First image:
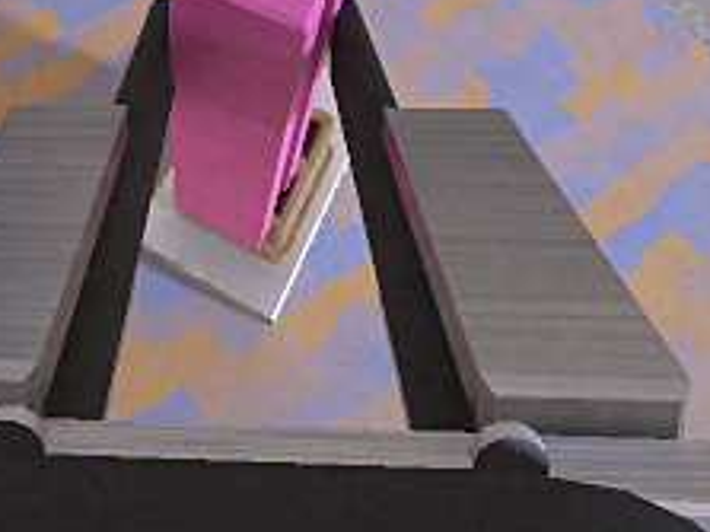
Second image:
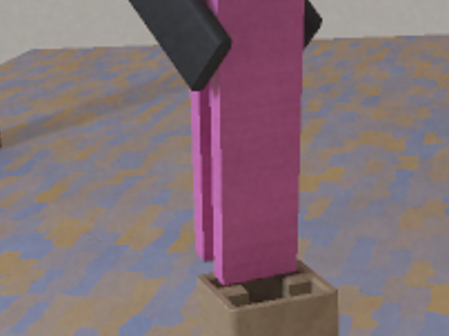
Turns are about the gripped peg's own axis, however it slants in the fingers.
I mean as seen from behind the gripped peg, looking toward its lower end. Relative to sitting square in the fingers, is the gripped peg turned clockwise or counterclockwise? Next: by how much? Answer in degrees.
clockwise, 25°
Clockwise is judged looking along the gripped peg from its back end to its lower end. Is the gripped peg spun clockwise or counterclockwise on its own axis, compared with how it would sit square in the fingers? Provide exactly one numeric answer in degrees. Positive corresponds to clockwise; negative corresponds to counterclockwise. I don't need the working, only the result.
25
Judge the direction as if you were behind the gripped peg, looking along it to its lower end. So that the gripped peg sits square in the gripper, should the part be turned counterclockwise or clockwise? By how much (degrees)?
counterclockwise, 25°
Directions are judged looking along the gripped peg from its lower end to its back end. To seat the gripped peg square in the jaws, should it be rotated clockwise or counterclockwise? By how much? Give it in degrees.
clockwise, 25°
